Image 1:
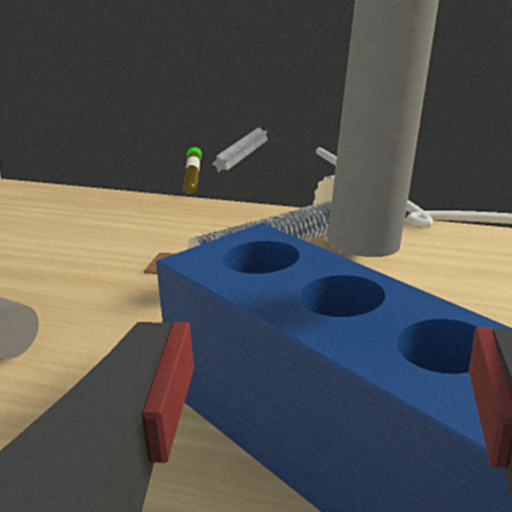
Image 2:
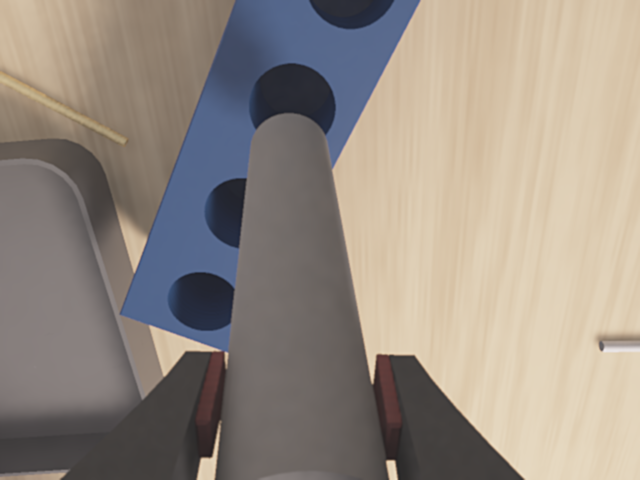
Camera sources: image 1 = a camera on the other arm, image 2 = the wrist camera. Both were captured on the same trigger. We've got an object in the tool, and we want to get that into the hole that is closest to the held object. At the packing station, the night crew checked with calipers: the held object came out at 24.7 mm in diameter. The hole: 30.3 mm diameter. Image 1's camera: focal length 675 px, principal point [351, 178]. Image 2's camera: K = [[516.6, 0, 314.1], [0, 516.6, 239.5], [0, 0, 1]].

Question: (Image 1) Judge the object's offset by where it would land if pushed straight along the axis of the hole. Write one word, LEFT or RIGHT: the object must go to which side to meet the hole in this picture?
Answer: LEFT
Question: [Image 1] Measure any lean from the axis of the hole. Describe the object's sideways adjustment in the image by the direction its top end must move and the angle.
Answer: Left, 7°
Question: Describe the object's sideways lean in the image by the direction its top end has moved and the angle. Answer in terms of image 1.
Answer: Right, 7°
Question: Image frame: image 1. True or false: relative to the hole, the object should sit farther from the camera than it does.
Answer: True
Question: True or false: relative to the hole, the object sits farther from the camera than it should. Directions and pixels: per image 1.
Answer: False
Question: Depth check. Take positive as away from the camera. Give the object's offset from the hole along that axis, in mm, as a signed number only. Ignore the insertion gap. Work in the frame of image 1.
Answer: -3
